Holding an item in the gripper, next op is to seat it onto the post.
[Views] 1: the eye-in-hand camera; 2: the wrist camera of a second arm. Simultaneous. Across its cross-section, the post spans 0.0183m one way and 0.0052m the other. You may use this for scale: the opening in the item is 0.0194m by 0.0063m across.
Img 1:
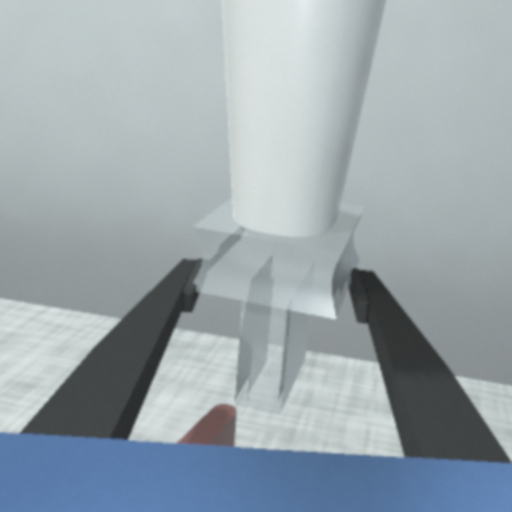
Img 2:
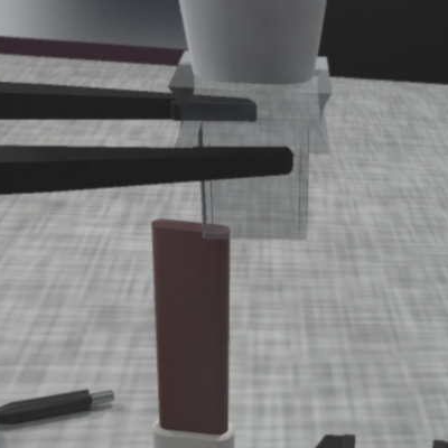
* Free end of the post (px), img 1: (207, 427)
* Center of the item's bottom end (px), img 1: (272, 380)
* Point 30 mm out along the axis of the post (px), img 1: (216, 278)
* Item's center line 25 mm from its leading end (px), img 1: (282, 268)
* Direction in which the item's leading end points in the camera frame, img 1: [-0.09, 0.98, 0.17]
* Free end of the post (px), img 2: (191, 226)
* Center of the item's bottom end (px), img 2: (256, 230)
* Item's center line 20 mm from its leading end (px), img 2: (255, 146)
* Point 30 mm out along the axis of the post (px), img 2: (189, 100)
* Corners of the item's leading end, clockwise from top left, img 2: (206, 220), (306, 222), (307, 240), (202, 239)
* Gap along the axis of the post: 3 mm
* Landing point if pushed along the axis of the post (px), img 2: (255, 244)
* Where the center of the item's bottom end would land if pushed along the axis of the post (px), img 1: (271, 395)

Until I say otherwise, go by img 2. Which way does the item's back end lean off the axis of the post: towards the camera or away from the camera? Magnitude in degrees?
1 degree towards

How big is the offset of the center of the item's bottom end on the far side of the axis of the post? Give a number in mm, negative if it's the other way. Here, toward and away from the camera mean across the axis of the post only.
-9

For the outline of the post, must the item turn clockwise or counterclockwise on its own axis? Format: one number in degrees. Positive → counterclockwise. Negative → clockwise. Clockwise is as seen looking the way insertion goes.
-9

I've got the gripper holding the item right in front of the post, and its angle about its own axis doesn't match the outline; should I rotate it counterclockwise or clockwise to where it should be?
Rotate it 9° clockwise.

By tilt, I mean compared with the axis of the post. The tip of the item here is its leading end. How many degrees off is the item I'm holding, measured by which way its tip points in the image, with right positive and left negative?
2°

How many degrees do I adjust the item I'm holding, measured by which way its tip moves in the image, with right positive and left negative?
-2°

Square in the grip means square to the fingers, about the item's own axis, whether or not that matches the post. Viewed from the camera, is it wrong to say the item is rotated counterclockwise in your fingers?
Yes

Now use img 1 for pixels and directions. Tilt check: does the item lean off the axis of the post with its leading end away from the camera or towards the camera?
Away

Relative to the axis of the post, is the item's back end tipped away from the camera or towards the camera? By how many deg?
2 degrees towards

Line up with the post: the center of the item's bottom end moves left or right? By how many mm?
12 mm left
